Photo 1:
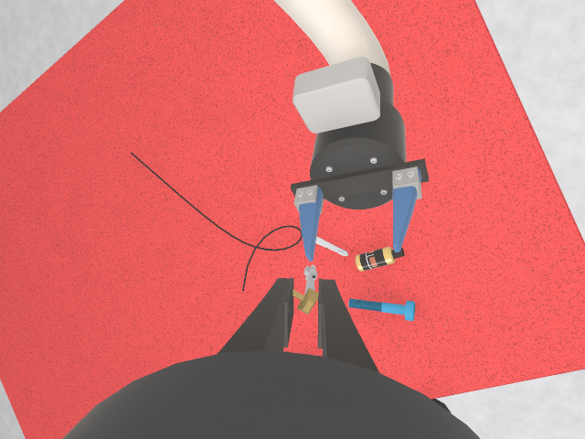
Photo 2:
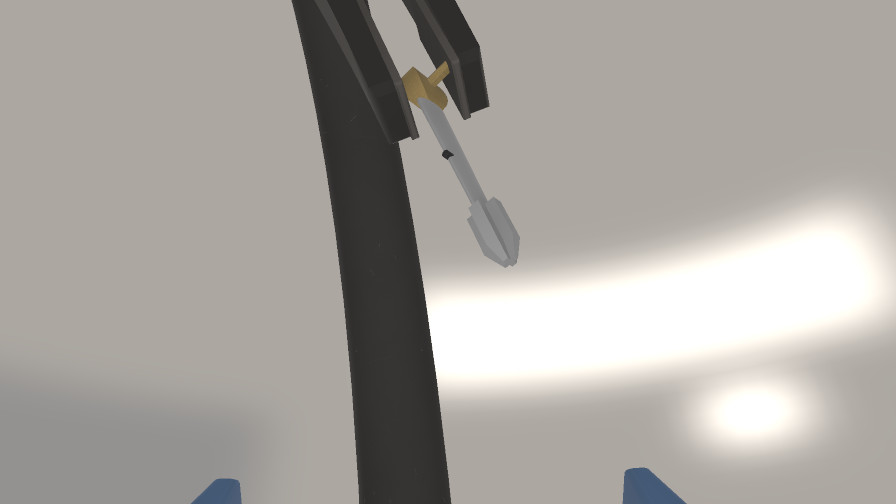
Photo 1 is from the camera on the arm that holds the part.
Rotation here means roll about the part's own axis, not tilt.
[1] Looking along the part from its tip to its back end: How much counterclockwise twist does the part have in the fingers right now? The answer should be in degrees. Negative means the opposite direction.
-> 29.8

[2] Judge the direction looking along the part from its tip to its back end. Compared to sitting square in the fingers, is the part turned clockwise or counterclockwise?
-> Counterclockwise

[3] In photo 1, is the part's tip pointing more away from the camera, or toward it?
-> Away

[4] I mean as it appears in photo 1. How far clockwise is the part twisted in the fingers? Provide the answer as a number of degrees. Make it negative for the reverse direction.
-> 29.8
